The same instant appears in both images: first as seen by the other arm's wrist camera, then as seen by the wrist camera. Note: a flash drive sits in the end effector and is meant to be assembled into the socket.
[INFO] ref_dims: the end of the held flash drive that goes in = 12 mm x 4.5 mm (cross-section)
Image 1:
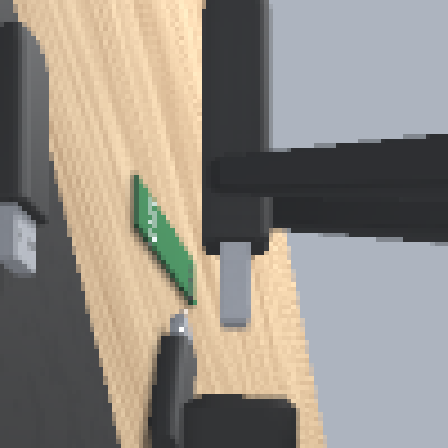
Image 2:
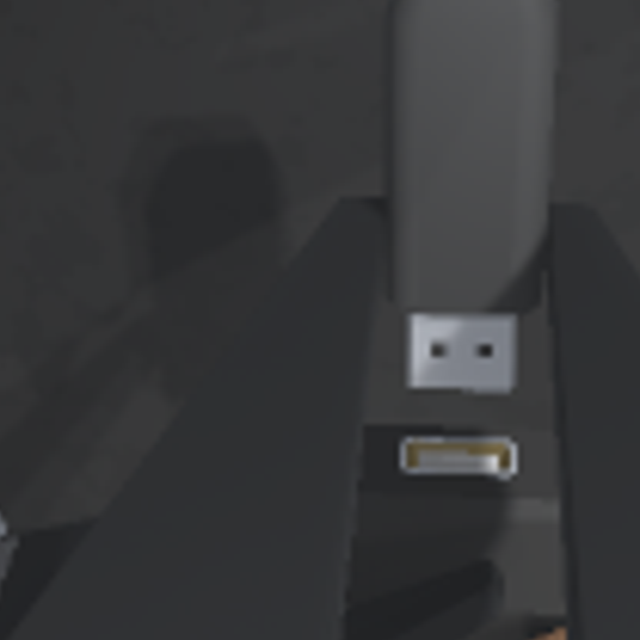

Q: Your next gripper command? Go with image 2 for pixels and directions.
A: It's lined up and straight, so guide it straight in.

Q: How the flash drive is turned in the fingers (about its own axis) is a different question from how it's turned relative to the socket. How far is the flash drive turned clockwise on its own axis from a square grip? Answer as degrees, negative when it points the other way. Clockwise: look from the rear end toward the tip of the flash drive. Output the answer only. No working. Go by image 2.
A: 0

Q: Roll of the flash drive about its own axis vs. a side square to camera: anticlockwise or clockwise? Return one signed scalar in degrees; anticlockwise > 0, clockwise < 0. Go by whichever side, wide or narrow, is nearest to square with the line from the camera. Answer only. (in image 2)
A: 0
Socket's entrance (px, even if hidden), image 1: (234, 399)
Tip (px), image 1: (234, 325)
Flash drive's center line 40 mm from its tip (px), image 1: (236, 69)
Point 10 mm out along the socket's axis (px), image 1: (234, 334)
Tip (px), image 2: (461, 379)
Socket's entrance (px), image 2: (458, 456)
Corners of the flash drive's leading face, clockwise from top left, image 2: (411, 366), (511, 369), (512, 392), (409, 388)
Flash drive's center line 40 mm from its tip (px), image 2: (470, 71)
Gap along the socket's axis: 11 mm
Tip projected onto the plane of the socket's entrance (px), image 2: (458, 456)
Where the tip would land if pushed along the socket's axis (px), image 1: (234, 399)

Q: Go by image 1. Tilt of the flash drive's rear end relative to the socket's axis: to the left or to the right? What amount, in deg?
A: 0 degrees
